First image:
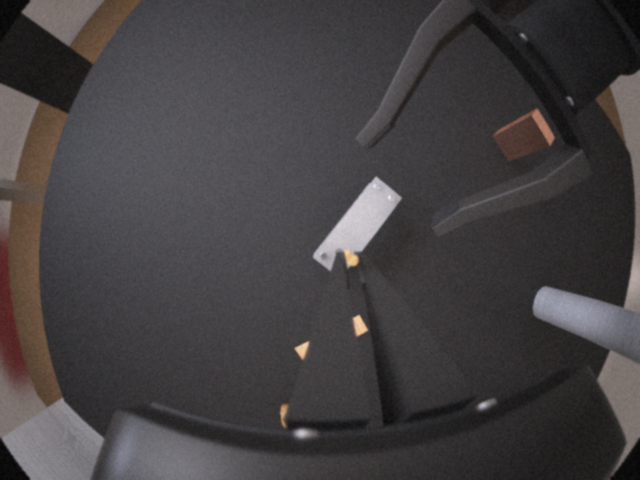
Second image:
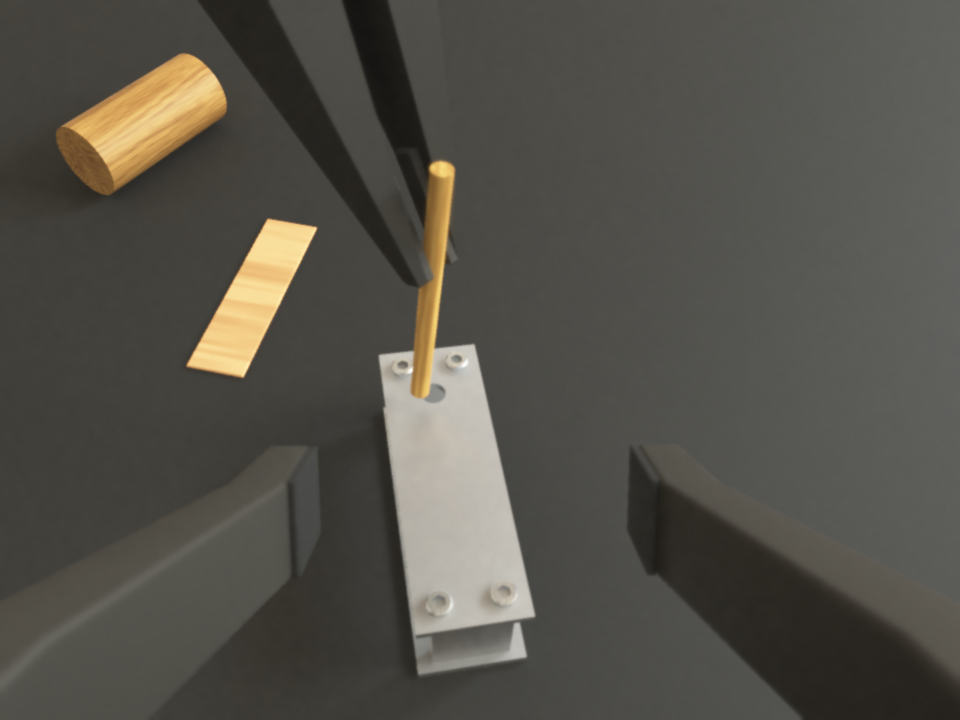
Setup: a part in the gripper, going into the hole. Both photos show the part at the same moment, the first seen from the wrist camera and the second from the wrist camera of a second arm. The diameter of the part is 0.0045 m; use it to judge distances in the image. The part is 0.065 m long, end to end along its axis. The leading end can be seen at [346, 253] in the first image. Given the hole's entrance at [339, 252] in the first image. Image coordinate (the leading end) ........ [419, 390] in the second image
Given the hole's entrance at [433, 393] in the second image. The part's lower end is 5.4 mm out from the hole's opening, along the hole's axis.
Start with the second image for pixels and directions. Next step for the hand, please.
Tilt the part's back end 5 degrees to the left, pivoting on its leading end. Move the part 3.3 mm to the right and 3.2 mm away from the viewer. Then guide it straight in.
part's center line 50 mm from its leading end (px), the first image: [350, 257]
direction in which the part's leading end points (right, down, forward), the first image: [0.08, 0.01, 1.00]
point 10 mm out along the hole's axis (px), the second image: [433, 367]
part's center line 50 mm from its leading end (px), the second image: [435, 230]
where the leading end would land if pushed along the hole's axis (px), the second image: [420, 404]
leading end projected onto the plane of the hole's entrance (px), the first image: [345, 252]

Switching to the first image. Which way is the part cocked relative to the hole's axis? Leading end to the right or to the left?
right

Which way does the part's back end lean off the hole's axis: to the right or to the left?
left
